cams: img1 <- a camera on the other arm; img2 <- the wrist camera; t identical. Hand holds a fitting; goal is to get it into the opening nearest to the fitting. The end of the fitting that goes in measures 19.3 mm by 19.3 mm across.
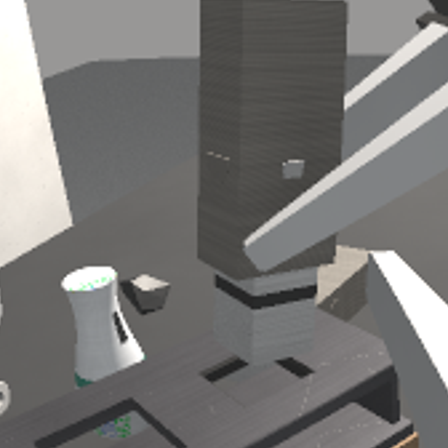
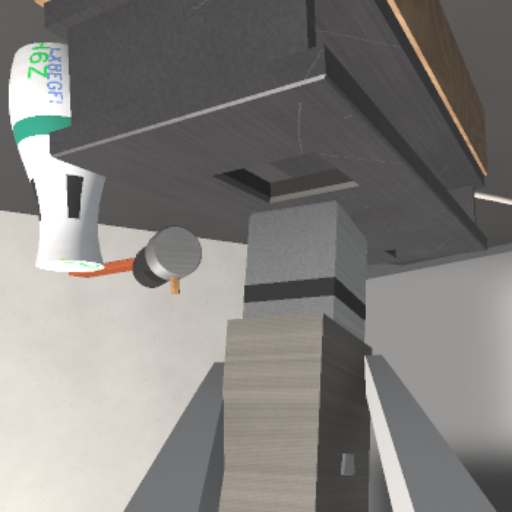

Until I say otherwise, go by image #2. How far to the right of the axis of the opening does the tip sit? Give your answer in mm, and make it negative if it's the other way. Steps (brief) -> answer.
Tip at (310, 225), opening at (289, 180)
Gap along the axis ≈ 10.6 mm
Pushed straight in, it lands at (308, 176)
Its miss has a component of 19.9 px to the right
Scale that way ≈ 4.6 px/mm
Offset = 19.9 / 4.6 = 4.3 mm
So: 4.3

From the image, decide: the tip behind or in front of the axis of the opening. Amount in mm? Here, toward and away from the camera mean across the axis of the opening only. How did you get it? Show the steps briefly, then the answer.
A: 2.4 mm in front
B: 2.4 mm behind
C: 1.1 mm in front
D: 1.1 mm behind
Image #2: tip at (310, 225), opening at (289, 180)
Image #1: tip at (262, 346), opening at (255, 372)
Let g be the gap along the axis, d the offset away from image #2's camera, and s the offset to the right in image #2
s ≈ 4.3 mm
In image #2 it looks 9.3 mm out along the axis: 0.95 g + 0.32 d - 0.01 s = 9.3
In image #1 it looks 2.8 mm across the axis (right is positive): -1.0 d + 0.09 s = 2.8
Solving: g = 10.6 mm, d = -2.4 mm
So: A

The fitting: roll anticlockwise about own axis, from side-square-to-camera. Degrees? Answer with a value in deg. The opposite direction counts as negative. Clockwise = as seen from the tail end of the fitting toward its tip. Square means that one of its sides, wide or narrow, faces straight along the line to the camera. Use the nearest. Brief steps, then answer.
Across its tip, its midline runs from (272, 230) to (351, 219)
Square to the camera, that would run from (268, 223) to (353, 227)
So it's rolled about 24° anticlockwise
So: 24

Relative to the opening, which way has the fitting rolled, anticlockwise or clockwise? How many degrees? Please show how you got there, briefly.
Across its tip, its midline runs from (272, 230) to (351, 219)
Matched to the opening, that would run from (274, 231) to (350, 218)
So it's rolled about 3° clockwise
So: 3 deg clockwise

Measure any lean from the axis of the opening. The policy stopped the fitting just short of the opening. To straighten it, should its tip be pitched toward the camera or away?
Its tip should be pitched toward the camera.

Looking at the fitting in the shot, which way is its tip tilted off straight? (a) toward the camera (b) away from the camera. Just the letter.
b

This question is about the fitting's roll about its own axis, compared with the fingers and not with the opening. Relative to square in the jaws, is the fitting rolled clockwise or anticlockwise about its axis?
Anticlockwise
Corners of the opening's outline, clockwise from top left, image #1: (202, 373), (263, 343), (310, 371), (246, 405)
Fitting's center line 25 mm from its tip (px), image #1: (266, 258)
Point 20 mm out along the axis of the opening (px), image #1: (246, 310)
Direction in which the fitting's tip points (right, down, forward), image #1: [-0.01, 0.95, 0.32]
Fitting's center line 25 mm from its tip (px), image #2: (305, 338)
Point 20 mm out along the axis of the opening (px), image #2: (293, 271)
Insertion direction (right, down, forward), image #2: [-0.04, -1.00, 0.01]
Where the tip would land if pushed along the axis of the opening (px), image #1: (266, 379)
